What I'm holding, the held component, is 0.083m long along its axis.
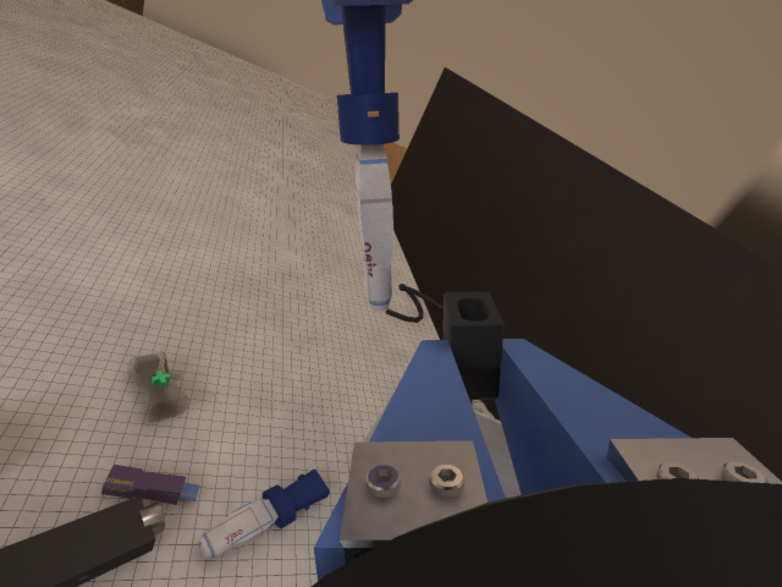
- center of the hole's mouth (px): (471, 307)
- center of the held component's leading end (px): (378, 302)
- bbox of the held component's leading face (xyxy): [369, 294, 388, 311]
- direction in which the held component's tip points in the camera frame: [0.04, 0.90, 0.43]
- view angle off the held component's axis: 63°

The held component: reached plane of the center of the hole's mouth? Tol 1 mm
yes
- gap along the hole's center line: 1 mm
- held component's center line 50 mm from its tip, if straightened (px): (370, 114)
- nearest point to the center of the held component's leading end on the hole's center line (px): (471, 304)
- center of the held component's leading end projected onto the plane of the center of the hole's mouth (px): (378, 305)

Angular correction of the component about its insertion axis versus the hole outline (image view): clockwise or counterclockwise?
clockwise

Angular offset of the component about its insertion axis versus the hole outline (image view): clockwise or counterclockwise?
counterclockwise

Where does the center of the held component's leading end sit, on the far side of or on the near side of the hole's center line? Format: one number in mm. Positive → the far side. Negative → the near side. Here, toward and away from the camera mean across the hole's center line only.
1

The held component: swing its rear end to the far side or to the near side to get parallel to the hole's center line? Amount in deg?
far side, 2°

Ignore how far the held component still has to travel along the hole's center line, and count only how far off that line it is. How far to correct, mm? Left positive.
-26 mm

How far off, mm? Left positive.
26 mm
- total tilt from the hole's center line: 2°
